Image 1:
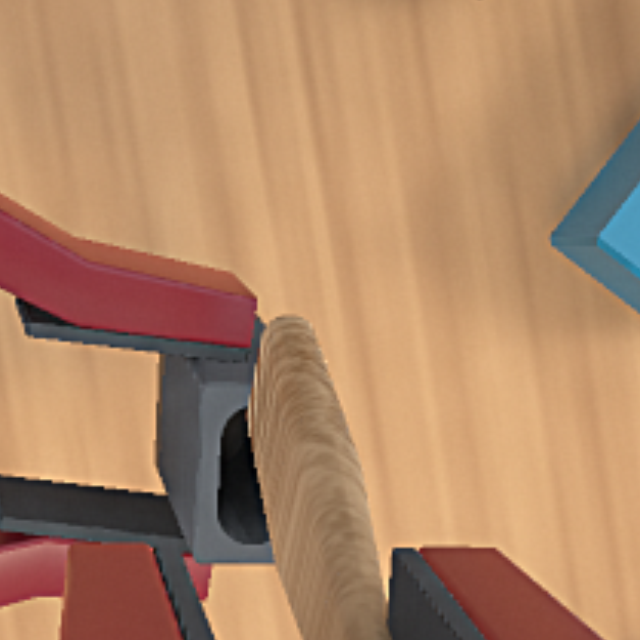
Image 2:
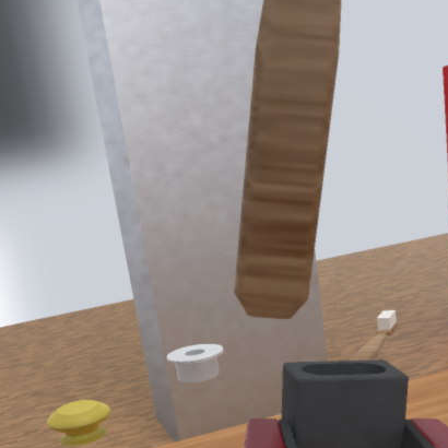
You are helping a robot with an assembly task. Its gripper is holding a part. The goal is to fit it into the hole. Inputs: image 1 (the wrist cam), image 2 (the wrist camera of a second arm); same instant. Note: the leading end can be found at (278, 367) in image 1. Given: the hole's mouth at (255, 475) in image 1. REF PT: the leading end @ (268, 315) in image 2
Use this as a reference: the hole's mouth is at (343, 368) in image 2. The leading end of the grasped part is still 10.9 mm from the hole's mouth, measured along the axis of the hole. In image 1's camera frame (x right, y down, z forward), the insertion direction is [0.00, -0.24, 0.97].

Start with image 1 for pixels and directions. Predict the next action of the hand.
Swing the part's tail end 5° right and 4° toward the top of the picture, pivoting on its leading end. Twist it 7° counterclockwise, as seen from its tail end. Shift the part 15.2 mm toward the bottom of the picture. Then slide it straight in.

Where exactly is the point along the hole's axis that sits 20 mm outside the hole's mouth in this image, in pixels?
(285, 526)

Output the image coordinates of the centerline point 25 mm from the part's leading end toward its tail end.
(297, 439)

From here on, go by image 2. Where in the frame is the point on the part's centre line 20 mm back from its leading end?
(280, 209)

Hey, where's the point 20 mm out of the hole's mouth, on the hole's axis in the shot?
(349, 266)

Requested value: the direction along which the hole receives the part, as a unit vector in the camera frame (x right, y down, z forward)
[0.00, 0.97, 0.26]

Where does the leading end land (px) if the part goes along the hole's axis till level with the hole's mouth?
(267, 371)

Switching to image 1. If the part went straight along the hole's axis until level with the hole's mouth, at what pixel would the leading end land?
(262, 346)
